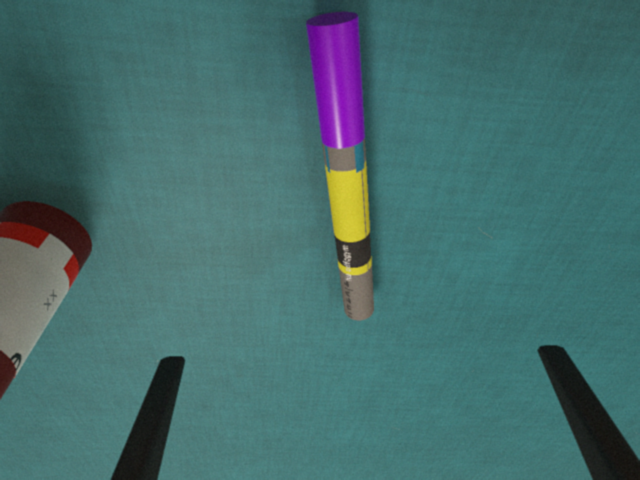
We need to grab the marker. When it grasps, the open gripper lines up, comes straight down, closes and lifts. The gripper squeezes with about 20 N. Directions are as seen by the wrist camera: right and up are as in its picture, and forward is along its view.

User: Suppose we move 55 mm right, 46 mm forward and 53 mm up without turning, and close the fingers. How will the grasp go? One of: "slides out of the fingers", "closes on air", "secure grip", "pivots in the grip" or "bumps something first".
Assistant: bumps something first

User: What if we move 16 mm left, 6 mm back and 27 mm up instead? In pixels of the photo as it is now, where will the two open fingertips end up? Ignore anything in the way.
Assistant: [124, 272] and [493, 260]

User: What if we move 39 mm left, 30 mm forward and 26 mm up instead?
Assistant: [109, 265] and [392, 256]
